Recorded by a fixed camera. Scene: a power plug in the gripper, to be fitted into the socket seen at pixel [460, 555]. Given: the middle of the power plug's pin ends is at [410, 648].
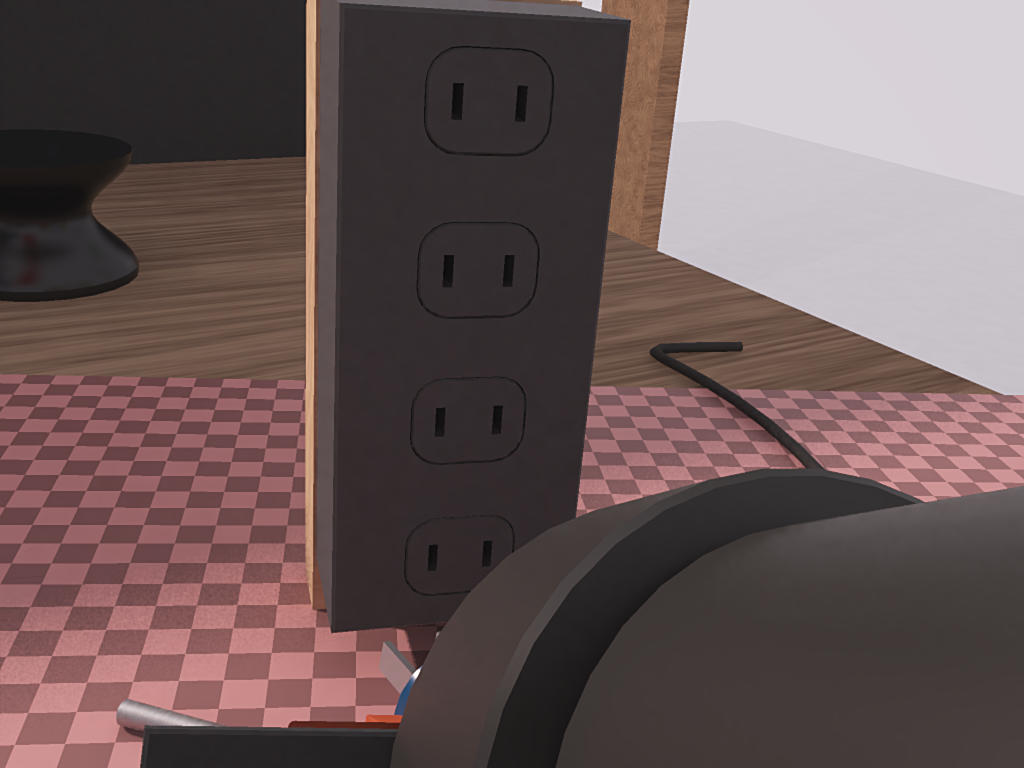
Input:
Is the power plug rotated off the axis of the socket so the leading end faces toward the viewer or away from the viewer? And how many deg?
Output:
6.5 deg toward

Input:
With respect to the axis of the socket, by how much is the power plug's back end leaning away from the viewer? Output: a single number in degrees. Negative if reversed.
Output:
6.5

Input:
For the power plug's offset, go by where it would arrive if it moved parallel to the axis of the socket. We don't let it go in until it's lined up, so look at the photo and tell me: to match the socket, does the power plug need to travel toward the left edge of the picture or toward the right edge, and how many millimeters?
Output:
Toward the right edge, 16.7 mm

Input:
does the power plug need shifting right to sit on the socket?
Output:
yes

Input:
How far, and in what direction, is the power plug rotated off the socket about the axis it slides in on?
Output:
8.6 degrees clockwise

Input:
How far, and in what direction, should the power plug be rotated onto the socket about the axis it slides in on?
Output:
8.6 degrees counterclockwise

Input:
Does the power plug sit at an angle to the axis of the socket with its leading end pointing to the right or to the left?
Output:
Left

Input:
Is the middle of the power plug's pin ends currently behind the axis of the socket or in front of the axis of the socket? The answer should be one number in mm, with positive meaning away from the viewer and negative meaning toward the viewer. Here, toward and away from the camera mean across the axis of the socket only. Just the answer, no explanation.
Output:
0.2

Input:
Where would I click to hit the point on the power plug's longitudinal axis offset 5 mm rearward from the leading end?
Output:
[422, 661]

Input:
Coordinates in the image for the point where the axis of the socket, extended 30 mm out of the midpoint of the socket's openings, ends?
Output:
[492, 633]

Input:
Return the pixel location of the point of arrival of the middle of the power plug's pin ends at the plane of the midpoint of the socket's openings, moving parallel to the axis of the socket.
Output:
[390, 582]
